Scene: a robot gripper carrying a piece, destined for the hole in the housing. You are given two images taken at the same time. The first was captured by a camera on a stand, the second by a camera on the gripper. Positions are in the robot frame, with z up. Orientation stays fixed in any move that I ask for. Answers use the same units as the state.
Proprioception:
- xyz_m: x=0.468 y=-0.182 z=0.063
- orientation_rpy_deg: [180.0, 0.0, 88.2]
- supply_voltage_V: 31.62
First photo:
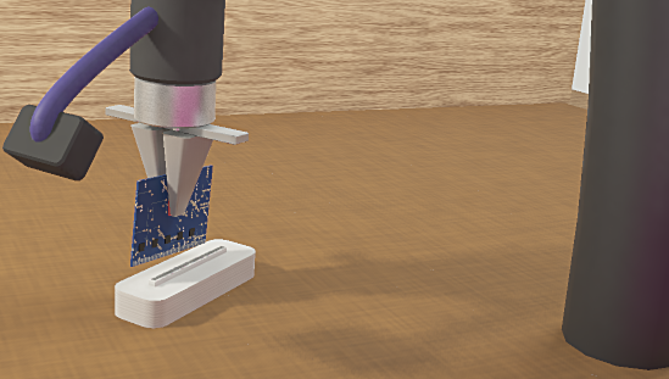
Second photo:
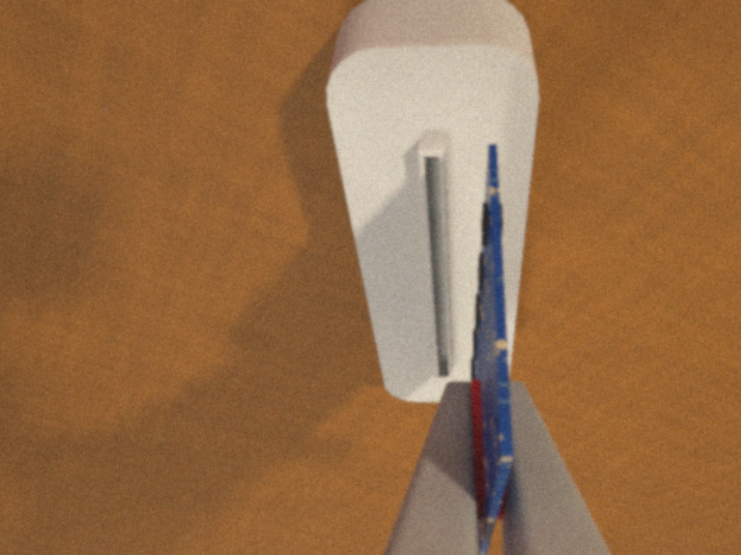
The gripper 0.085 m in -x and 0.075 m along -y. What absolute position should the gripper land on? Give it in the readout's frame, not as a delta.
x=0.383 y=-0.257 z=0.063

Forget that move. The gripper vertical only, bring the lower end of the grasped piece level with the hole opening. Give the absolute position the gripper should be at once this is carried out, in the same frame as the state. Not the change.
x=0.468 y=-0.182 z=0.056
